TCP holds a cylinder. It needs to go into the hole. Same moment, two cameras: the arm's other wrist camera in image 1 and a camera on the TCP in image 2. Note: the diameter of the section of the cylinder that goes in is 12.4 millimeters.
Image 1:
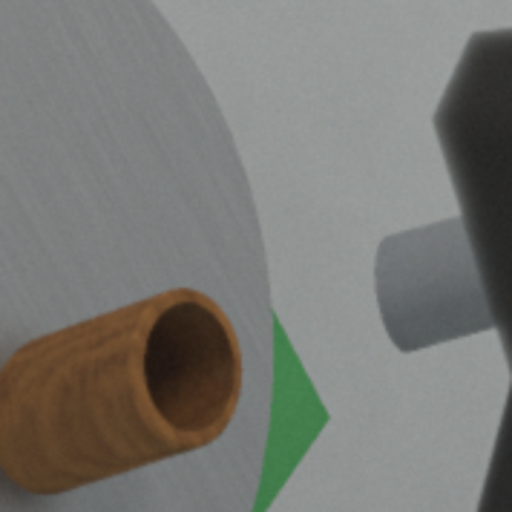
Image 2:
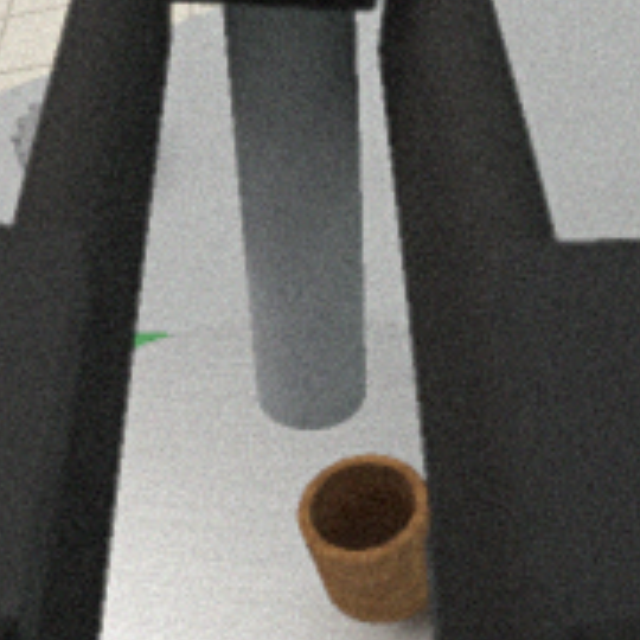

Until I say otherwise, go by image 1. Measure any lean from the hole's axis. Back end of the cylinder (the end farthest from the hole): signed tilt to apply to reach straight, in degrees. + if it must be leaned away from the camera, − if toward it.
-12°
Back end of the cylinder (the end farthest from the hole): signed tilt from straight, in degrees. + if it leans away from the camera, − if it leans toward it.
12°
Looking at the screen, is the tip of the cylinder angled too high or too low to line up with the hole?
Too high
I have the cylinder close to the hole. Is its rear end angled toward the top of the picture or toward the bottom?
Bottom
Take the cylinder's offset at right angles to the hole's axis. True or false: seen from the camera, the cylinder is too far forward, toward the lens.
True
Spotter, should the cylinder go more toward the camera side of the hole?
No
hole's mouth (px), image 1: (191, 365)
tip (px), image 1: (398, 293)
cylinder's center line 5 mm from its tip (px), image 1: (442, 280)
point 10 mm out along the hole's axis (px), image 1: (264, 340)
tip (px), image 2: (311, 392)
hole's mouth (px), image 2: (362, 505)
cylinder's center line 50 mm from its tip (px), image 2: (289, 5)
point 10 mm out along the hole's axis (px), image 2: (349, 466)
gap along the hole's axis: 0.0289 m
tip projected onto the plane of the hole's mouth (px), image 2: (354, 516)
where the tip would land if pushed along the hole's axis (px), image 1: (179, 368)
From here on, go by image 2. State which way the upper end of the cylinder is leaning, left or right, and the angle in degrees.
Right, 11 degrees
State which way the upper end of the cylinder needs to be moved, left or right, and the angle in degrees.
Left, 11 degrees
